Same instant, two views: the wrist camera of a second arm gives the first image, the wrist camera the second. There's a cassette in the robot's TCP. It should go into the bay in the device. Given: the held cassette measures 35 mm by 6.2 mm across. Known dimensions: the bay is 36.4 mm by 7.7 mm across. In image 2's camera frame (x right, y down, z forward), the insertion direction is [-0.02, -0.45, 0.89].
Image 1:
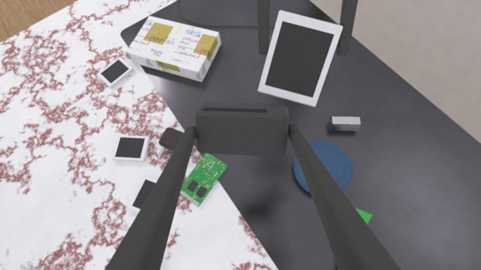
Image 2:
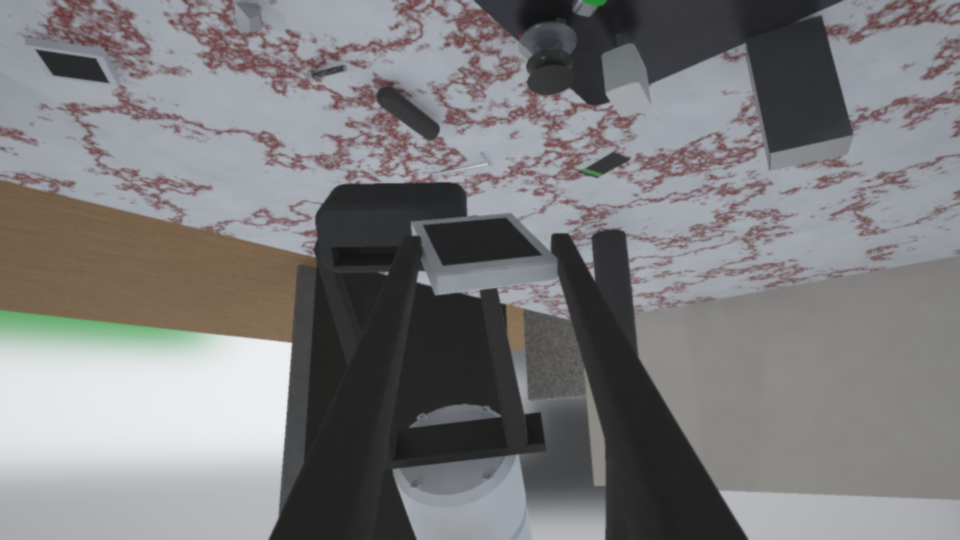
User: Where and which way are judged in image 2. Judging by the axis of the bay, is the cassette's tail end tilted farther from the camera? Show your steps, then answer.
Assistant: Leading end at [461, 225]
30 mm back along its center line: [484, 257]
If it were straight, that would be at [460, 263]
The difference has a component of 9.9 px closer to the camera
At about 3.06 px/mm, that's 9.9 / 3.06 = 3.2 mm
Its tail end leans asin(3.2 / 30) = 6° that way, so its leading end points farther from the camera
So: no

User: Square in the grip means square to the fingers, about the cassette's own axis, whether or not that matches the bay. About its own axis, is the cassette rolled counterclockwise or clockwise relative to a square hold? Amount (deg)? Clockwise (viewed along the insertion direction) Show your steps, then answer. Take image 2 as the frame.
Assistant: Across its leading end, its midline runs from [413, 229] to [508, 221]
Square in the fingers, that would run from [413, 229] to [508, 220]
So it's rolled about 0°
So: 0°

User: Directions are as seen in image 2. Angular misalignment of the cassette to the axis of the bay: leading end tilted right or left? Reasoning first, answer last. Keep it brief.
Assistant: Leading end at [461, 225]
30 mm back along its center line: [484, 257]
If it were straight, that would be at [460, 263]
The difference has a component of 21.9 px right
At about 3.36 px/mm, that's 21.9 / 3.36 = 6.5 mm
Its tail end leans asin(6.5 / 30) = 13° that way, so its leading end points left
So: left

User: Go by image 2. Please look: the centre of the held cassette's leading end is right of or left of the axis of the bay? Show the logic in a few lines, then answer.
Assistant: Leading end at [461, 225], bay at [382, 256]
Gap along the axis ≈ 4.3 mm
Pushed straight in, it lands at [462, 220]
Its miss has a component of 70.5 px right
Scale that way ≈ 2.81 px/mm
Offset = 70.5 / 2.81 = 25.1 mm
So: right

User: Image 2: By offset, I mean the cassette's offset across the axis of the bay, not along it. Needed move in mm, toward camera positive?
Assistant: -20.0 mm

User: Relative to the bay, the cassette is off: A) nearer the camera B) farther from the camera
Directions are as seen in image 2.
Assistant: A
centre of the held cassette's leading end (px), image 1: [285, 98]
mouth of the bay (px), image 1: [234, 109]
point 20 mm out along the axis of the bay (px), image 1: [234, 74]
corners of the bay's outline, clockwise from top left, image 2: [331, 247], [432, 245], [433, 264], [333, 266]
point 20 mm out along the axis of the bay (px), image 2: [373, 282]
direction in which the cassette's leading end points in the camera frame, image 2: [-0.25, -0.39, 0.89]
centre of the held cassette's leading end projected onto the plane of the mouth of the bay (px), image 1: [285, 105]

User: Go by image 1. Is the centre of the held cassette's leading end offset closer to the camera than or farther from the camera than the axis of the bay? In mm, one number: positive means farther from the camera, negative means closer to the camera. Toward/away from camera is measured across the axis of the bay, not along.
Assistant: 12.0
